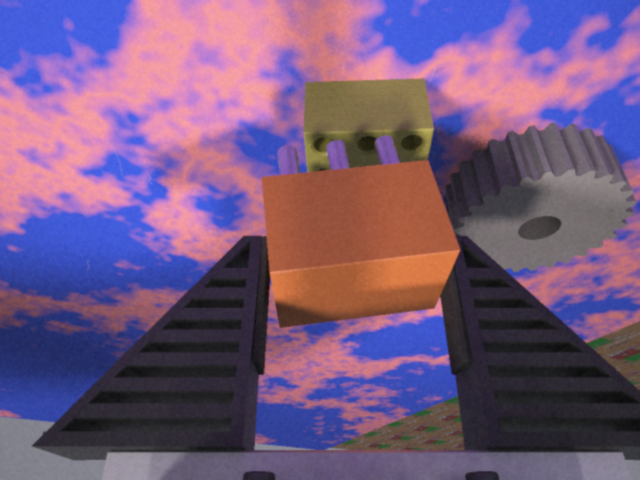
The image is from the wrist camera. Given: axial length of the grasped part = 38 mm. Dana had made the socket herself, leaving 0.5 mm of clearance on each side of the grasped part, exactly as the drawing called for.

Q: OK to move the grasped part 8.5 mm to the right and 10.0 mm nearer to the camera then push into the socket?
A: No. That move goes the wrong way. Tilt the grasped part's back end 8° to the left, pivoting on its leading end. Turn it 2° anticlockwise, as seen from its back end. Shift the grasped part 8.5 mm to the right and 10.0 mm further from the camera. Then guide it straight in.
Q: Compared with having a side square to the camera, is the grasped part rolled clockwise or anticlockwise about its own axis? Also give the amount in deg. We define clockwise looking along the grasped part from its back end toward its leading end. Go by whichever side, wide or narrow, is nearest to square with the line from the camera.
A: Clockwise, 10°
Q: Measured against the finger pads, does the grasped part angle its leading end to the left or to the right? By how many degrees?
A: Left, 8°
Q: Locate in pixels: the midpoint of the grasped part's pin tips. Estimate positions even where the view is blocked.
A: (335, 164)
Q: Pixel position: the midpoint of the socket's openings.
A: (366, 161)
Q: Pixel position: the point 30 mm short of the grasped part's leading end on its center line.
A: (355, 263)
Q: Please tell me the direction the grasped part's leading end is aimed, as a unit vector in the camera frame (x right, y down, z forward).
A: [-0.14, -0.82, 0.56]
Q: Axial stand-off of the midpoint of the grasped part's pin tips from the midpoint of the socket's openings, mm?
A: 10.1 mm
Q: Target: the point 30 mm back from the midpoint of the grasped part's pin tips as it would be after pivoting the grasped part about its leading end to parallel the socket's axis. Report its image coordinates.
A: (337, 263)
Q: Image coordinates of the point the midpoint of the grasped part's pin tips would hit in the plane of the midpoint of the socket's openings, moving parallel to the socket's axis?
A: (334, 136)
